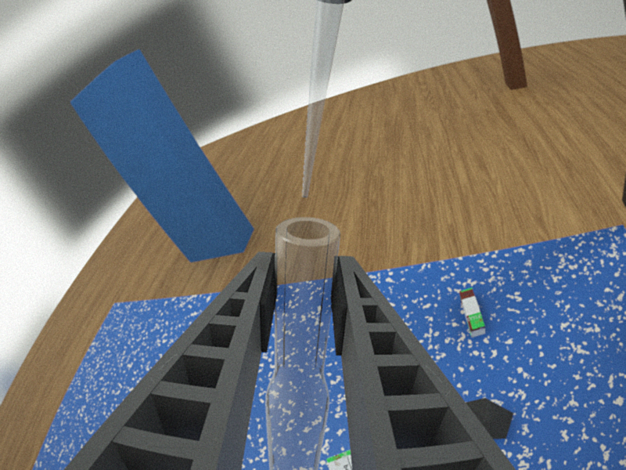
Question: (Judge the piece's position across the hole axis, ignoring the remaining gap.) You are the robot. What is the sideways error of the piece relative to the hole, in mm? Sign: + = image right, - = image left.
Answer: -1.4 mm
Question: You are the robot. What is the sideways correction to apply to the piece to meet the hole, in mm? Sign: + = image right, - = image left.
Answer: +1.4 mm
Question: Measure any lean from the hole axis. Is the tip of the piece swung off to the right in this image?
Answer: No.
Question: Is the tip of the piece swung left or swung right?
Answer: It's swung left.
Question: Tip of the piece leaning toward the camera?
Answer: Yes
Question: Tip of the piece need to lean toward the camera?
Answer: No
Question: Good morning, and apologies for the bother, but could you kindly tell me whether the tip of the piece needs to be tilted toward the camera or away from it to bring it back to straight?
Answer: Away
